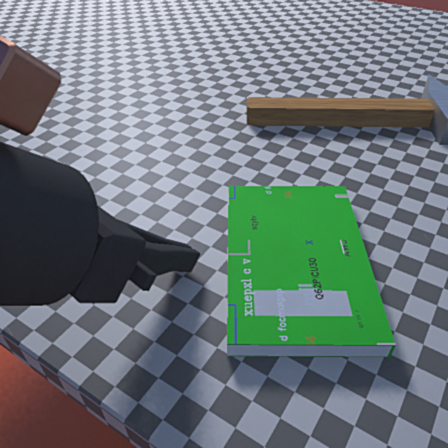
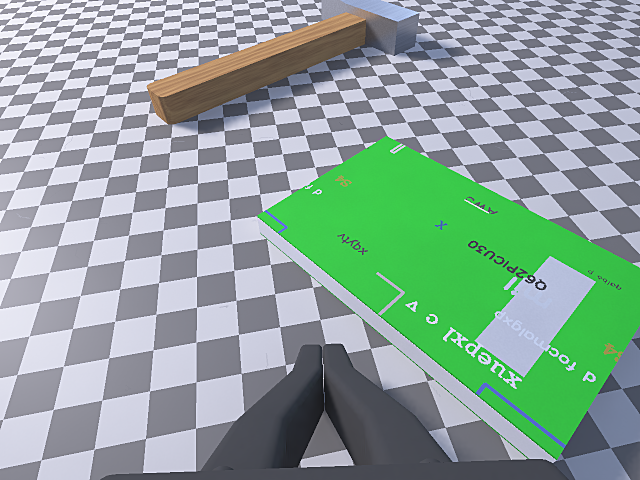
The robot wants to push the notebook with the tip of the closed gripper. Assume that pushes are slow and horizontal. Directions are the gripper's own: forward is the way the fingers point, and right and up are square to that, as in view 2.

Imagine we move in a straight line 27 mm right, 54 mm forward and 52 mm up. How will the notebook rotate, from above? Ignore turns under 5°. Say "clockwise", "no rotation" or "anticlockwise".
clockwise

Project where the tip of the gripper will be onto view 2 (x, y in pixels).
[371, 223]

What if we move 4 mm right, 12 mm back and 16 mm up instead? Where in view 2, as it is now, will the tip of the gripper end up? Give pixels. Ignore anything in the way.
[332, 333]

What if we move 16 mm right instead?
[363, 363]

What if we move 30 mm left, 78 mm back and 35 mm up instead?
[164, 335]
